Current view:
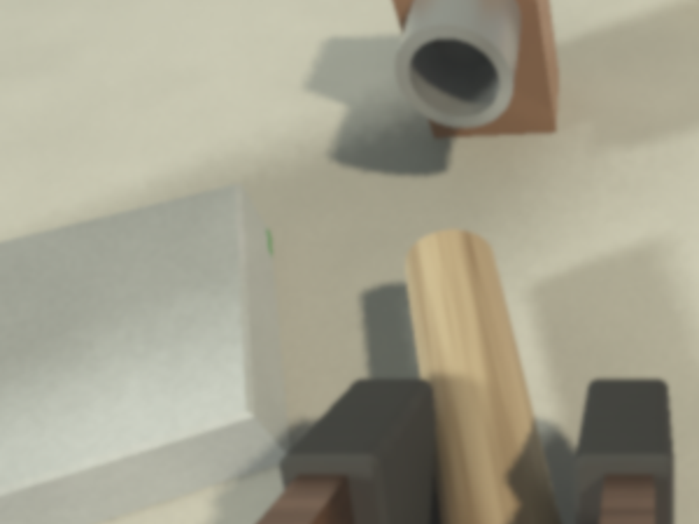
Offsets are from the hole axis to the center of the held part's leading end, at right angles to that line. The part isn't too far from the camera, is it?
Yes, it is.

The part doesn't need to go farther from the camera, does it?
No, it doesn't.

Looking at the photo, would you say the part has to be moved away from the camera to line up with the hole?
No

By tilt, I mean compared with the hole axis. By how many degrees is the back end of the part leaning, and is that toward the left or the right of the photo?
14°, toward the right.

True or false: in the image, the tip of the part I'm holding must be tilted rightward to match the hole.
True

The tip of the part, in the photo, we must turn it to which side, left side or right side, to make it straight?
right

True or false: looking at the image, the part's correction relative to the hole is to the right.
False

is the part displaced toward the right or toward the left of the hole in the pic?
toward the right

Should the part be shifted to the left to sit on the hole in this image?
Yes
